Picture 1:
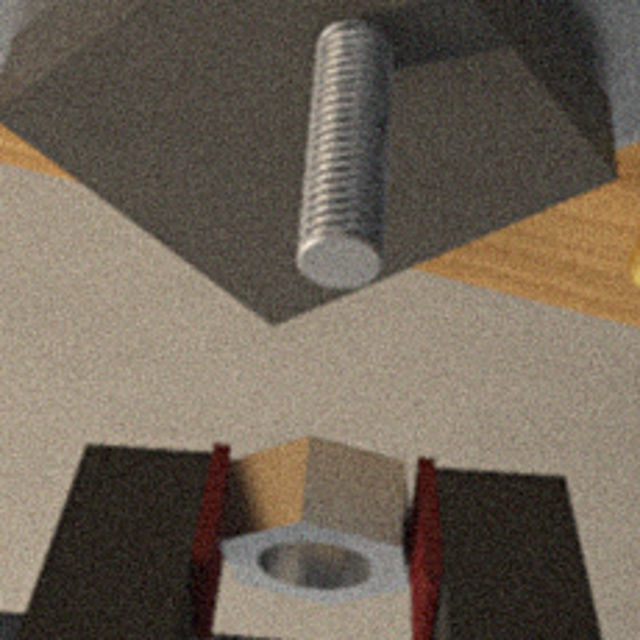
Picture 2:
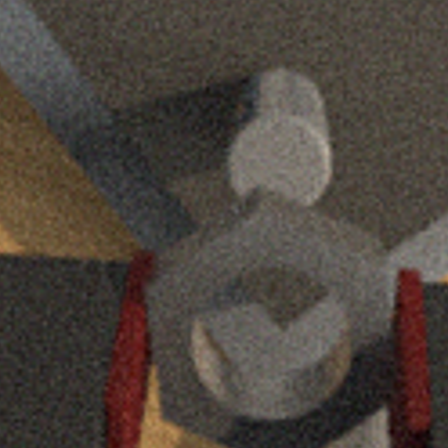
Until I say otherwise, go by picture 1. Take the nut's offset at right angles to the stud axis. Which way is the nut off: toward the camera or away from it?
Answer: Toward the camera, 4.9 mm.

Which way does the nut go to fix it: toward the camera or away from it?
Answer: Away from the camera, 4.9 mm.

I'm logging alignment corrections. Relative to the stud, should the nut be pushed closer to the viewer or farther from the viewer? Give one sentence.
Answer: It should be pushed farther from the viewer.
